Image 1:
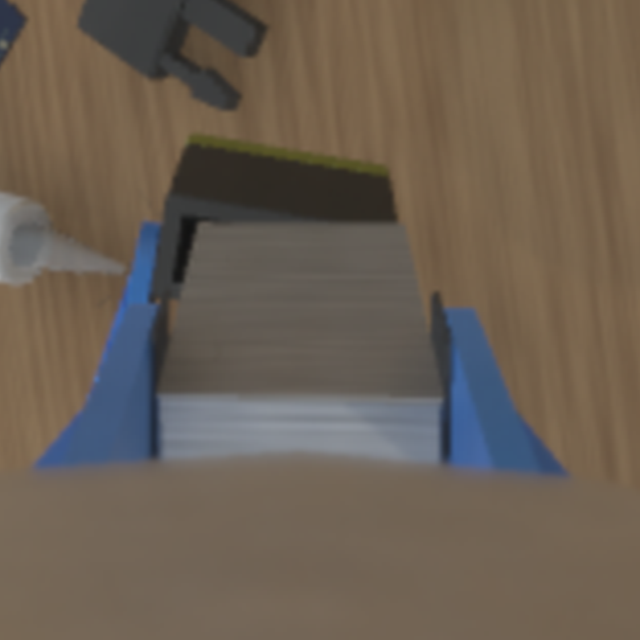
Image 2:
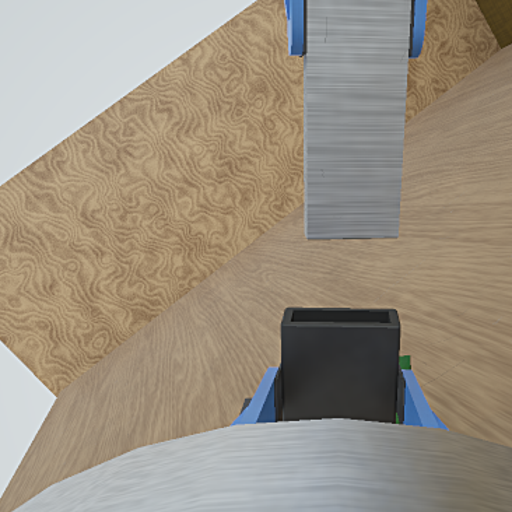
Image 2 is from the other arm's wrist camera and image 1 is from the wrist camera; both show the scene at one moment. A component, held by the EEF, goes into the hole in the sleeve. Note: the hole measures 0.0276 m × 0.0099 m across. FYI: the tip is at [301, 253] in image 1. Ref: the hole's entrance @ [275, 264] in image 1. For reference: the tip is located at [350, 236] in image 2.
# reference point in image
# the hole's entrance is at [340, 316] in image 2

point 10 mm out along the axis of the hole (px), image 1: [273, 285]
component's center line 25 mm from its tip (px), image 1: [300, 311]
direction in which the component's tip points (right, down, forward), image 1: [0.04, -0.21, 0.98]
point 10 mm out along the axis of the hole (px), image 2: [341, 282]
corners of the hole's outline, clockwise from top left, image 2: [293, 309], [388, 311], [390, 322], [290, 321]
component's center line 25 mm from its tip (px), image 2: [353, 143]
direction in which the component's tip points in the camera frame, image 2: [-0.01, 0.93, 0.36]
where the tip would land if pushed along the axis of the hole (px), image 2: [349, 307]
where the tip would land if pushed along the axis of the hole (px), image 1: [302, 212]

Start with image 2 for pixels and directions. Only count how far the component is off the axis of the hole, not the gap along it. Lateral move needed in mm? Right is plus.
-2.4 mm

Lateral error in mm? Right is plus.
2.4 mm

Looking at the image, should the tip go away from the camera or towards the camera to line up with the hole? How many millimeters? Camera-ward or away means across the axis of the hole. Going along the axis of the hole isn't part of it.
7.9 mm towards

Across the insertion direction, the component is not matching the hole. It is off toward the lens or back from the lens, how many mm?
Back from the lens, 7.9 mm.

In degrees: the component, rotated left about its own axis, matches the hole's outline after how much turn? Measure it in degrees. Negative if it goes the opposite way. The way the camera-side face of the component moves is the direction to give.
+9

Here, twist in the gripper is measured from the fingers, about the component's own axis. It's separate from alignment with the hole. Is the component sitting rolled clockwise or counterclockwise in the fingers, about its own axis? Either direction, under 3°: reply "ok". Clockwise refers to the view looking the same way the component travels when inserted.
ok

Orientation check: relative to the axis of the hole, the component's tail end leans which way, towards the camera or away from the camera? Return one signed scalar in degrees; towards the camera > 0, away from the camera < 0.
0

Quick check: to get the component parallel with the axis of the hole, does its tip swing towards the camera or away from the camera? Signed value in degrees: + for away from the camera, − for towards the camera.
0
